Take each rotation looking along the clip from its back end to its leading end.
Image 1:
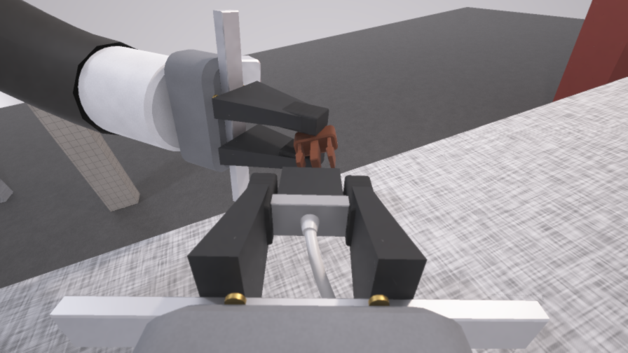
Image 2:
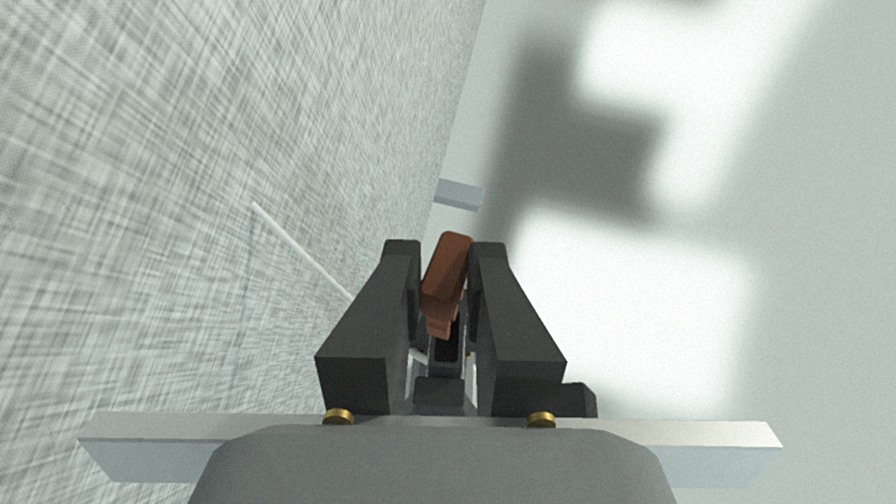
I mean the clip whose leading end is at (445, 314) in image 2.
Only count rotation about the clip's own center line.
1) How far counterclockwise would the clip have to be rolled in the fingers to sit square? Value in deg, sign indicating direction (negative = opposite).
17
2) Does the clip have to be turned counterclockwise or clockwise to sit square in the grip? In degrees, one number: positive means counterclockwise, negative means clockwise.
17
